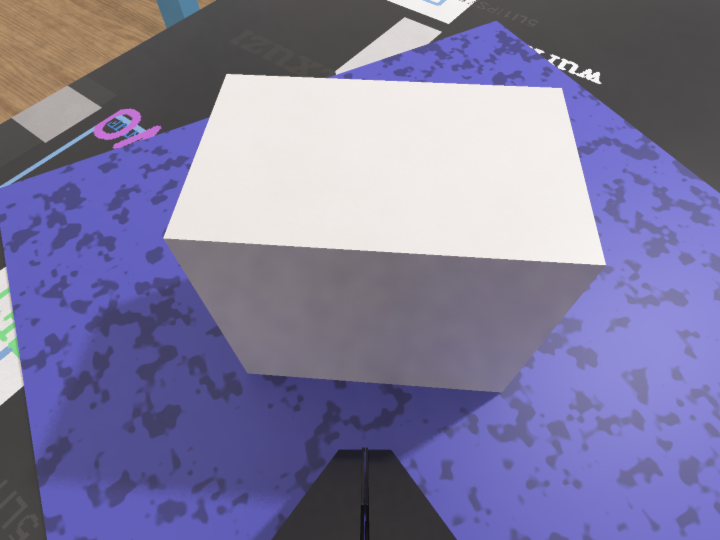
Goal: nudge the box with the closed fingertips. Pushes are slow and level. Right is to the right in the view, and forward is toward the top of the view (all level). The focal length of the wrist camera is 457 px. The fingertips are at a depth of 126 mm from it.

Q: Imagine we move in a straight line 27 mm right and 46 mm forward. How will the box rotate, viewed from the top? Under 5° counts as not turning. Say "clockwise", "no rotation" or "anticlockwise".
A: anticlockwise
